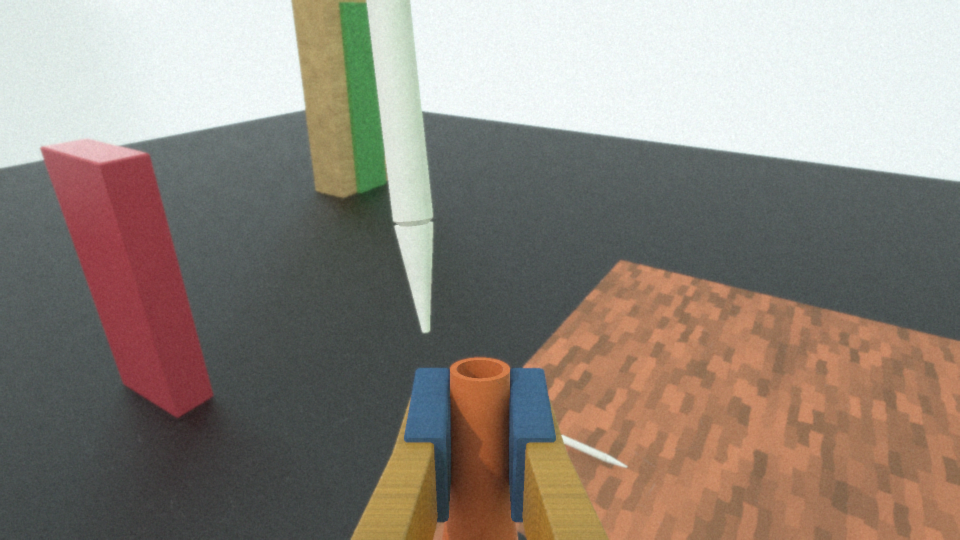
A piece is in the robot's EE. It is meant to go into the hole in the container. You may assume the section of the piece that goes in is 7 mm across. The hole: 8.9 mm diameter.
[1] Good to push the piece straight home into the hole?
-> Not yet. Tilt the piece's tail end 5 deg to the right, pivoting on its tip. Shift the piece 1.01 cm to the right and 0.13 cm nearer to the camera. Then push it straight in.
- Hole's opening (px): (480, 368)
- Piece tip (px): (426, 331)
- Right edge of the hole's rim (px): (503, 368)
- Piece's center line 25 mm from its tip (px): (410, 198)
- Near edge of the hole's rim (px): (481, 378)
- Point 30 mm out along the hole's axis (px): (480, 210)
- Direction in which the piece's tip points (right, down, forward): [0.09, 0.97, 0.21]
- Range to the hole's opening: 10.4 cm
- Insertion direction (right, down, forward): [0.00, 0.98, 0.21]
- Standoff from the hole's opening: 0.72 cm
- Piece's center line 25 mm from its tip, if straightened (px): (423, 198)
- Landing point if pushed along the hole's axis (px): (426, 367)
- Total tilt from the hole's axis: 5 deg
